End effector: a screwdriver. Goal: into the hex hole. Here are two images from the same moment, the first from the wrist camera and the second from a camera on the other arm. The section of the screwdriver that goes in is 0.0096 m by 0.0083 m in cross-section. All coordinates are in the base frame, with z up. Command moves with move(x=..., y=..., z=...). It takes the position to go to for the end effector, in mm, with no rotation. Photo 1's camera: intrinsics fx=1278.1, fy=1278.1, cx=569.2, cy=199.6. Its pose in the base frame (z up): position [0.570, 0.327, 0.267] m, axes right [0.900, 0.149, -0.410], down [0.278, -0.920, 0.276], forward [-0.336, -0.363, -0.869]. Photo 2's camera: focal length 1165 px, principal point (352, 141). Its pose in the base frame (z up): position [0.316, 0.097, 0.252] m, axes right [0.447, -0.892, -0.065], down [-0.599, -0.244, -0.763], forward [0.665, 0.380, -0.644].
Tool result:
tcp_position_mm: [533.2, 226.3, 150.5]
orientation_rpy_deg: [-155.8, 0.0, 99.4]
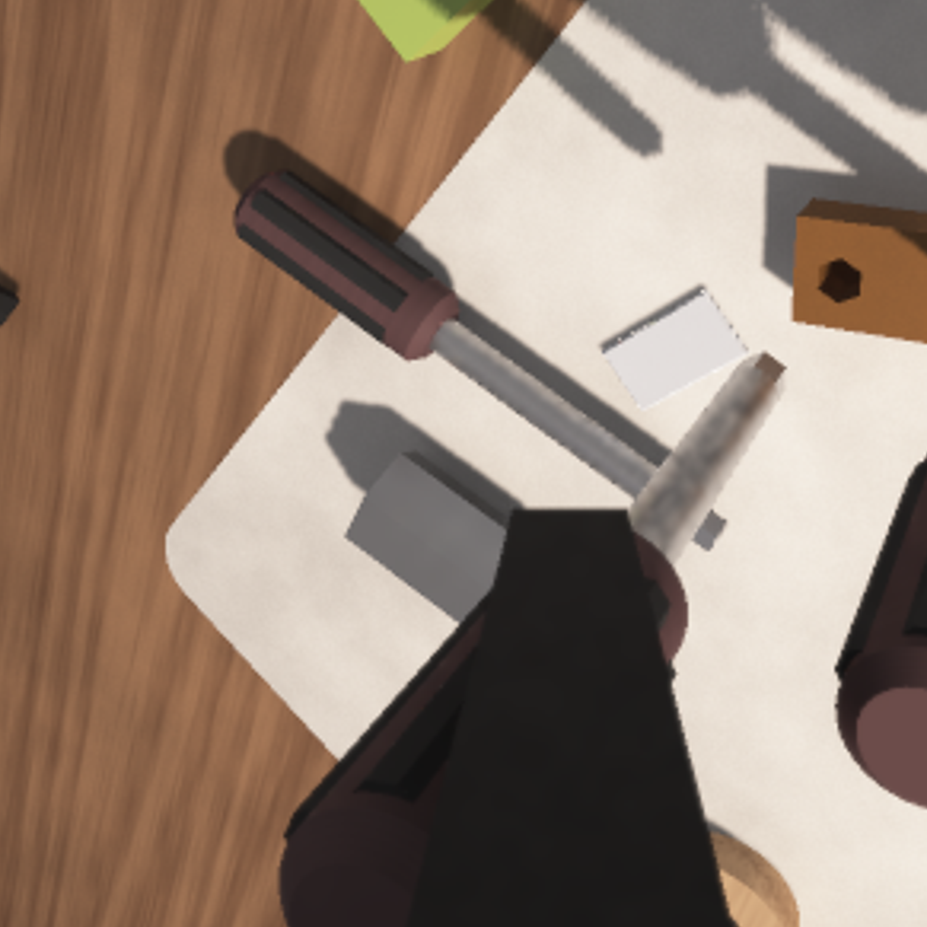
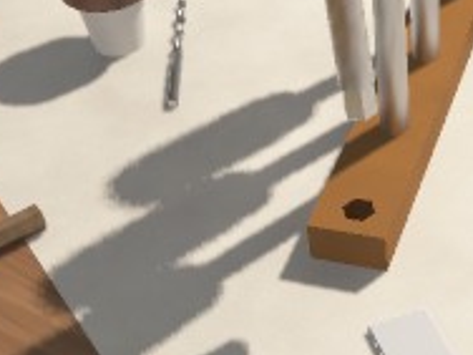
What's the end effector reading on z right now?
150.5
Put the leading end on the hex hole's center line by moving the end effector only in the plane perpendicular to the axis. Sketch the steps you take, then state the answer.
Now at [533.2, 226.3, 150.5]
Move by [3.6, 5.4, 0.0]
x: 533.2 + 3.6 = 536.8
y: 226.3 + 5.4 = 231.7
z: 150.5 + 0.0 = 150.5
Final answer: move(x=536.8, y=231.7, z=150.5)
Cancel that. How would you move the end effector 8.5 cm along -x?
move(x=448.2, y=226.3, z=150.5)
